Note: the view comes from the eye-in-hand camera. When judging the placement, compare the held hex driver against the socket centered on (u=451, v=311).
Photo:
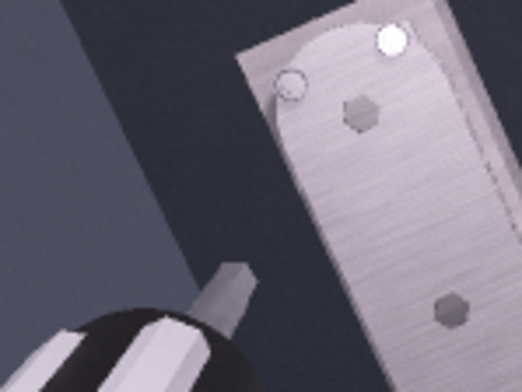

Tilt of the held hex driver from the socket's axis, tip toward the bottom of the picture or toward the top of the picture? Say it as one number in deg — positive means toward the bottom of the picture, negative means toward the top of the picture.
-2
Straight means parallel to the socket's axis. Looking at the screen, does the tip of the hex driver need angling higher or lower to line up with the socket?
Lower
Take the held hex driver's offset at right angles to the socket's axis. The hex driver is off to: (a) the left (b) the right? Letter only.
a
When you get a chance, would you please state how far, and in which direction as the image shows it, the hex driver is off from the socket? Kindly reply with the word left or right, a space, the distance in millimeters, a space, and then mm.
left 23.4 mm
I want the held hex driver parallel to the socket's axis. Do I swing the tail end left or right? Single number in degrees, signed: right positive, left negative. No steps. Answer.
-1
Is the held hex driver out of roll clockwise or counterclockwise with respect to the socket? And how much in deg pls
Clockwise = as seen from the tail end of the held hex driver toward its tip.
Clockwise, 24°
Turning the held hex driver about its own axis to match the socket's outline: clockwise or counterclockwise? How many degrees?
Counterclockwise, 24°
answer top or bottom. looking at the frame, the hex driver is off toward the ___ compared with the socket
top
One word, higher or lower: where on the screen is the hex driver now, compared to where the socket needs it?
higher
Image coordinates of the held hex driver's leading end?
[235, 281]
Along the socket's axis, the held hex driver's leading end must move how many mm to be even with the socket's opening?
Unclear from nearly end-on: about 57 to 91 mm. A look from the side would help.
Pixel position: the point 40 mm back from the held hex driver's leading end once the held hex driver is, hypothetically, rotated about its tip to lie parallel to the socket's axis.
[178, 349]
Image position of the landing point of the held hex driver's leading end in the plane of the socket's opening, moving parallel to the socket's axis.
[308, 194]
